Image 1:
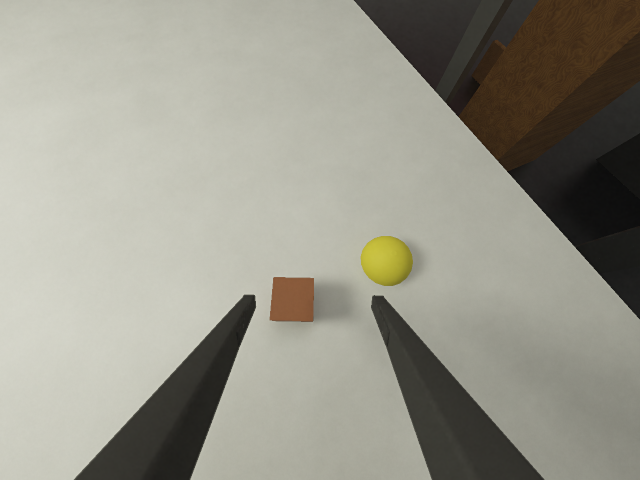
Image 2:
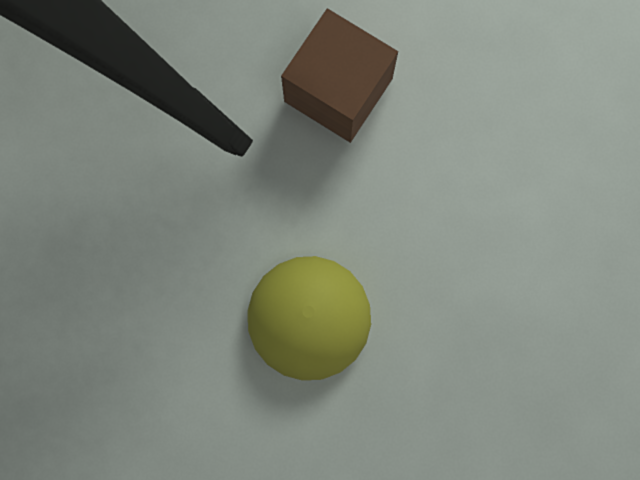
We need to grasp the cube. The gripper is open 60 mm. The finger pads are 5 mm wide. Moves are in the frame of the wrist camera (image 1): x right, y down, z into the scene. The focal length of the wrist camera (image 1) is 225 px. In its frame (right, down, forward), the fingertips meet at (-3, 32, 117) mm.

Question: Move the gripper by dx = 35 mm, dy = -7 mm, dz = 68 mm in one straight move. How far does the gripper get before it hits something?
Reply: About 41 mm

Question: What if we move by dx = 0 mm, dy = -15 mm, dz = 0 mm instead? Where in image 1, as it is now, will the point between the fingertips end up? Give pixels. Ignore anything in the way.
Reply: (314, 272)

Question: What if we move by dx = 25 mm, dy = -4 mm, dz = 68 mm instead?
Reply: (345, 273)

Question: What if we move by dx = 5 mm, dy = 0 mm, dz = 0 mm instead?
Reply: (324, 301)

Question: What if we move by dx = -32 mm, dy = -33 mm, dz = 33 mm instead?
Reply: (267, 238)
